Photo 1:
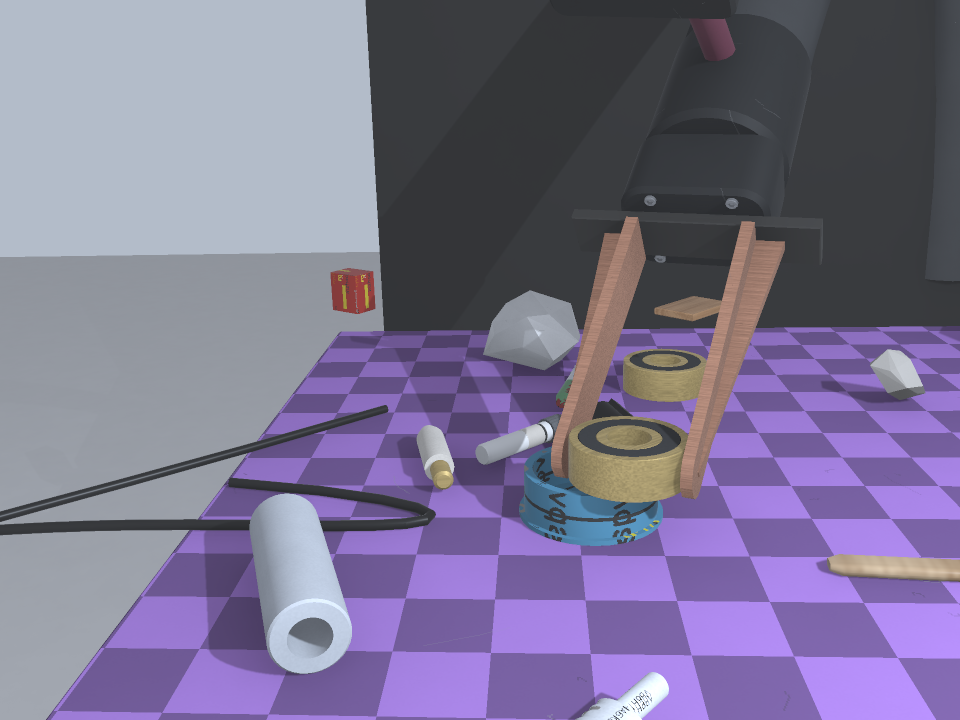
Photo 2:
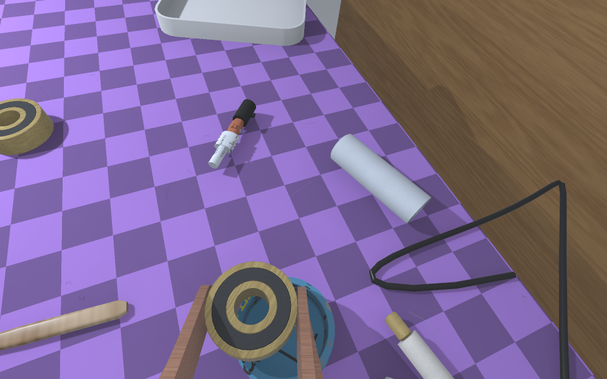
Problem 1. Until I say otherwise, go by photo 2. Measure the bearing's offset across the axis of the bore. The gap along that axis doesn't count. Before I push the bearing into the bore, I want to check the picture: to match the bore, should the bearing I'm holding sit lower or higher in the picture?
lower
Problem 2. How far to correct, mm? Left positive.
-16.2 mm
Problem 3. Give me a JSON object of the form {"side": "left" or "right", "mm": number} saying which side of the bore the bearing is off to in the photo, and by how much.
{"side": "left", "mm": 16.2}
